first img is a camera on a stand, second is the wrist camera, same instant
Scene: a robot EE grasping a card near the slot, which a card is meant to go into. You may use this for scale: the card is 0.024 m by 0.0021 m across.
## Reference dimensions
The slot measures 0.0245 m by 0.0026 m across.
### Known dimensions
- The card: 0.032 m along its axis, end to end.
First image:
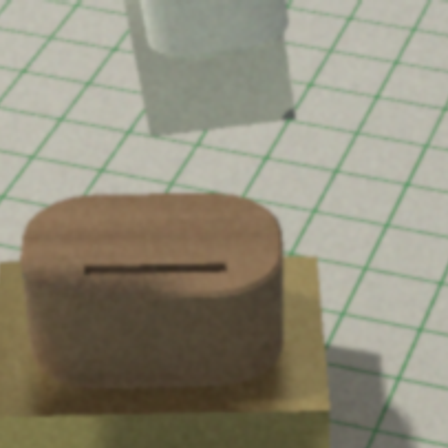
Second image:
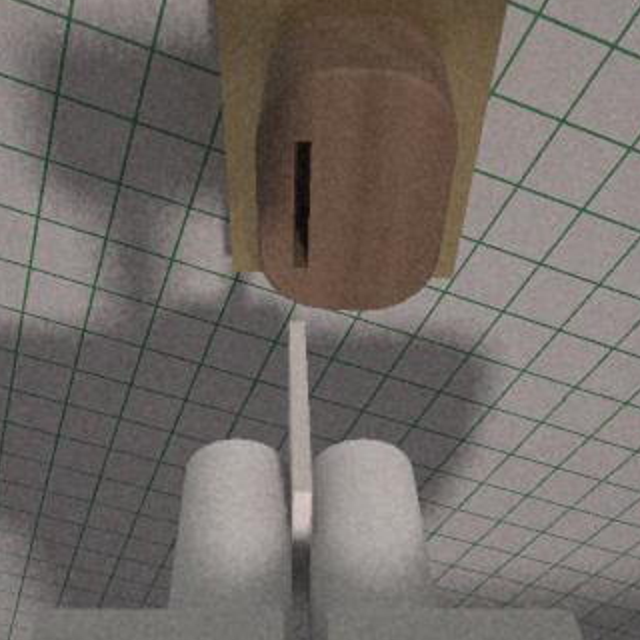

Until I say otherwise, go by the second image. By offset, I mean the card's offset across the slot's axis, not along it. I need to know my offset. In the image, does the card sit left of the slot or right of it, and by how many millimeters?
Right of it, 1.0 mm
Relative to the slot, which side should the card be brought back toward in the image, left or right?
Left
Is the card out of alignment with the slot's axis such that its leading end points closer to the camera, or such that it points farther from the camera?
farther
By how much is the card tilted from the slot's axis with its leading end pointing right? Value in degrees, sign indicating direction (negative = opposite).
-3
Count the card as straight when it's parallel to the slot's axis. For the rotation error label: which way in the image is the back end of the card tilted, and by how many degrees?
Right, 3°
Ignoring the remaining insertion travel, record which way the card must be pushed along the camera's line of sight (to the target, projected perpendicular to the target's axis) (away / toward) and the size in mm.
Toward, 12.3 mm
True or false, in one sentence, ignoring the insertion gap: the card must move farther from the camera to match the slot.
False, it must not move farther from the camera.
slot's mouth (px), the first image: [155, 268]
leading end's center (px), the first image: [223, 125]
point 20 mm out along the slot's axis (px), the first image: [149, 169]
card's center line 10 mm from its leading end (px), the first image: [213, 70]
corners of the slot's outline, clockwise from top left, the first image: [83, 265], [226, 263], [226, 272], [83, 274]
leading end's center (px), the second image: [296, 386]
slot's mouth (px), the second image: [301, 209]
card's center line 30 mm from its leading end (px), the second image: [300, 550]
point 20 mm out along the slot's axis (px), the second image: [295, 288]
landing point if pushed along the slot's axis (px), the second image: [303, 268]
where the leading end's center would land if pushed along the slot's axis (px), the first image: [227, 265]
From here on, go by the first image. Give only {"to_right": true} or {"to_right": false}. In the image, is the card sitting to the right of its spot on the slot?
{"to_right": true}
